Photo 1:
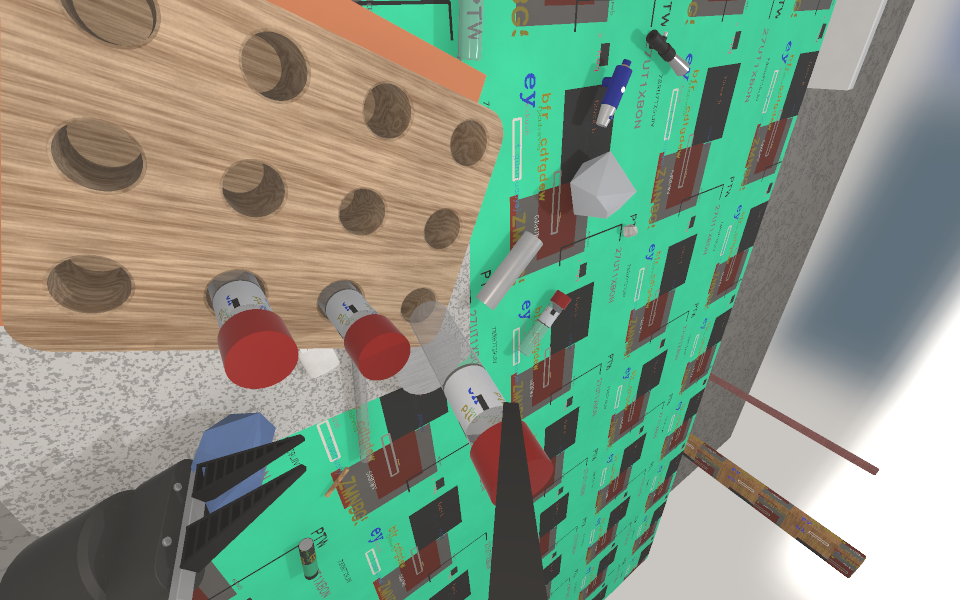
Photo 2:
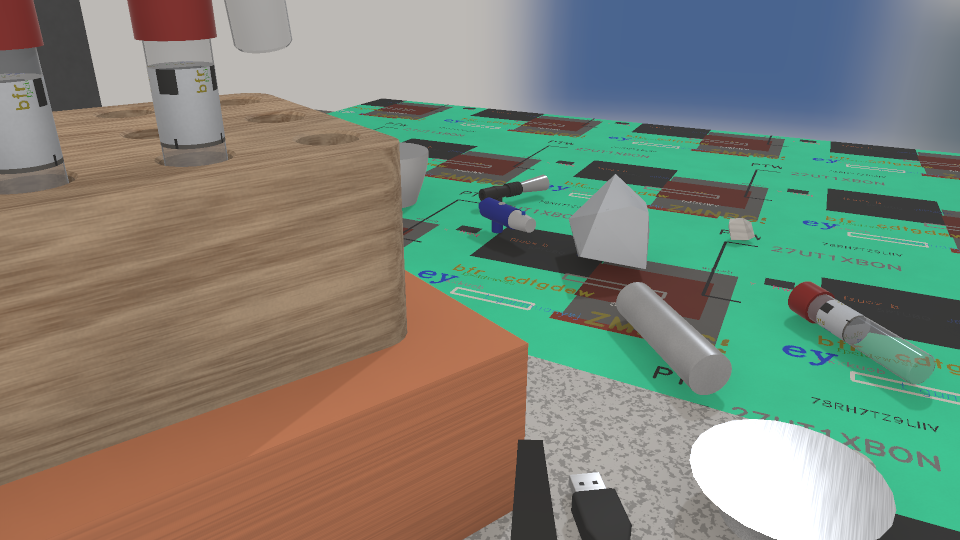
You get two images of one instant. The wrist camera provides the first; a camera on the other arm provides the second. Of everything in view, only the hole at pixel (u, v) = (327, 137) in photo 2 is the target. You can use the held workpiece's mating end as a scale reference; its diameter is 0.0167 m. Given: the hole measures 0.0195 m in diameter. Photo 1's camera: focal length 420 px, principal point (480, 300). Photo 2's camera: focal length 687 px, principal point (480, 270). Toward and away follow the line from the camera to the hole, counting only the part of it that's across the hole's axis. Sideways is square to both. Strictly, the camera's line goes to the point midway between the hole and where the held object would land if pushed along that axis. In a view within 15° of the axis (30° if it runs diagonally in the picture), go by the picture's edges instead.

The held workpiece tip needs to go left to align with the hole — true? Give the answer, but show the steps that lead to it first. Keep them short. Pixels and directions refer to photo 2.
Tip at (264, 45), hole at (327, 137)
Gap along the axis ≈ 27.7 mm
Pushed straight in, it lands at (274, 138)
Its miss has a component of 52.6 px left
Scale that way ≈ 3.31 px/mm
Offset = 52.6 / 3.31 = 15.9 mm
Answer: no
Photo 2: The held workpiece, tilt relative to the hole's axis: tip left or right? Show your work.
Tip at (264, 45)
10 mm back along its center line: (257, 10)
If it were straight, that would be at (259, 8)
The difference has a component of 2.6 px left
At about 3.64 px/mm, that's 2.6 / 3.64 = 0.7 mm
Its tail end leans asin(0.7 / 10) = 4° that way, so its tip points right
Answer: right
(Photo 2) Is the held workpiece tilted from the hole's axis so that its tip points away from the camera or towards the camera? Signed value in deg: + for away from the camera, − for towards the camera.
11
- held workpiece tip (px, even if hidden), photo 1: (428, 316)
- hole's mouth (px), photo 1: (419, 306)
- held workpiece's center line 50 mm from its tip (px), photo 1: (475, 399)
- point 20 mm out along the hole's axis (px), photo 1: (439, 325)
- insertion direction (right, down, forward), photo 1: [-0.57, -0.42, 0.70]
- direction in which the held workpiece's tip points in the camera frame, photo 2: [0.02, 0.82, 0.58]
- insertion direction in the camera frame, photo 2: [-0.01, 0.92, 0.40]
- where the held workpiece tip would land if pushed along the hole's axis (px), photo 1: (399, 289)
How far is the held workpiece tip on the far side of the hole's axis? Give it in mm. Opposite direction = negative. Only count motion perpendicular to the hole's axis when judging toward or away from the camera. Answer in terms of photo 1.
-16.0
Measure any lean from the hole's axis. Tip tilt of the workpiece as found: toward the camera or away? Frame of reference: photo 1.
As found, the tip is tilted 2° away from the camera.
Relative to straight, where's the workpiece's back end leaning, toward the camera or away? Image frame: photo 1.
It's leaning toward the camera.
